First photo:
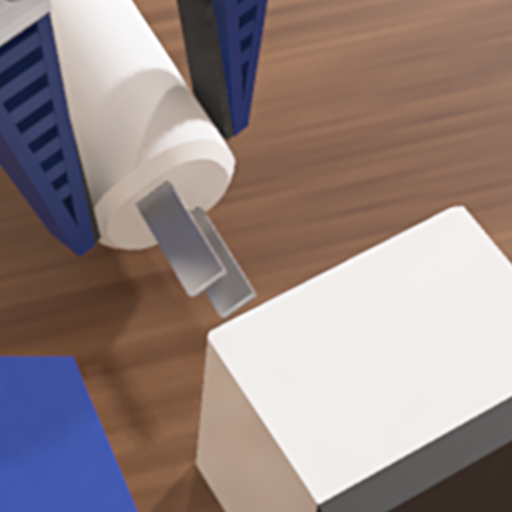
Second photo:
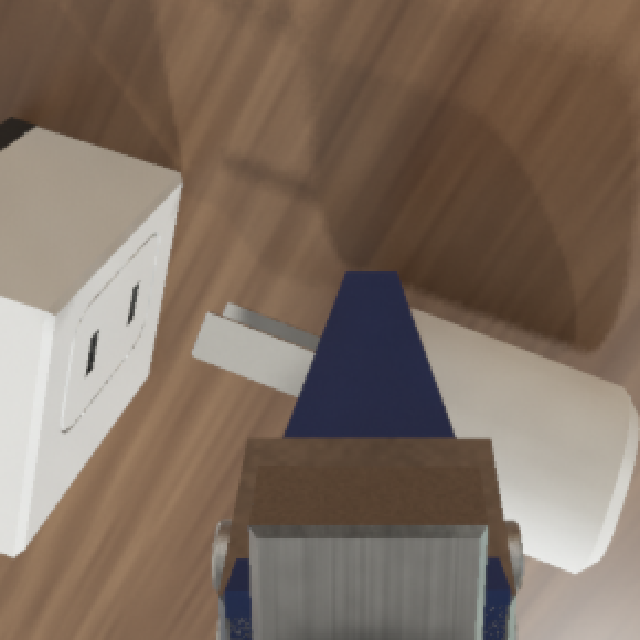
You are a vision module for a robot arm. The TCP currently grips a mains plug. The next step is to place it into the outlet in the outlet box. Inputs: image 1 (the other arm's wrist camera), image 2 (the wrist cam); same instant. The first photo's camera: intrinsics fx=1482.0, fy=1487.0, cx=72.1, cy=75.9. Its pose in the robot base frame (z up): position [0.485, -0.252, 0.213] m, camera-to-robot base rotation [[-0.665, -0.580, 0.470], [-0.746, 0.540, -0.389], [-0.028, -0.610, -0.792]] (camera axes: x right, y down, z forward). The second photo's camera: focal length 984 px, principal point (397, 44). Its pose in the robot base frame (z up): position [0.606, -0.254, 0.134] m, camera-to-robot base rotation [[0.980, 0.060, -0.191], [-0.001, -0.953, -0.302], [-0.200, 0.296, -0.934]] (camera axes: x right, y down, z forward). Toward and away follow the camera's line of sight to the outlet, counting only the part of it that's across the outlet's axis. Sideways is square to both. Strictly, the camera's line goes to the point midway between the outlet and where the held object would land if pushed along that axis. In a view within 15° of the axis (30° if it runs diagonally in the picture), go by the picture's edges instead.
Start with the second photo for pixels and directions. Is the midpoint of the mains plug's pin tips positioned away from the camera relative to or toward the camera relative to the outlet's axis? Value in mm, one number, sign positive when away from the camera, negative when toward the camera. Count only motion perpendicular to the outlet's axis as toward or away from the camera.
0.4
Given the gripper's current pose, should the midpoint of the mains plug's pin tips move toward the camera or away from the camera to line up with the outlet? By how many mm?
toward, 0.4 mm
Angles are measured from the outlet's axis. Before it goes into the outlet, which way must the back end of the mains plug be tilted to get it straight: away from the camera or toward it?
The back end must be tilted 1.7° toward the camera.
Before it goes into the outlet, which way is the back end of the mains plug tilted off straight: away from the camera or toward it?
The back end is tilted 1.7° away from the camera.
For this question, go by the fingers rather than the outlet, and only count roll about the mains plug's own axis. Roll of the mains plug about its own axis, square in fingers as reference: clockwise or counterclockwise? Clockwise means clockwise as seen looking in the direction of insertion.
clockwise
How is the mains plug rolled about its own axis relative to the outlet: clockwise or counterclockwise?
clockwise
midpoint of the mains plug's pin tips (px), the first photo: (224, 297)
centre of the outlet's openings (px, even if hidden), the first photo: (294, 349)
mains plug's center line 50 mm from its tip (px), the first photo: (79, 59)
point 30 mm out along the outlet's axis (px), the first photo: (186, 195)
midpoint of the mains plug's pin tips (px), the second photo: (210, 326)
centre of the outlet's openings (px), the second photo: (113, 327)
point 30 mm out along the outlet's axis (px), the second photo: (307, 393)
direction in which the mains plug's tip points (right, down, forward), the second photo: [-0.94, -0.33, 0.10]
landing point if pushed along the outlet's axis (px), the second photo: (126, 298)
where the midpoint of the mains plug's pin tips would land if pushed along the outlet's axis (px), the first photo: (274, 369)
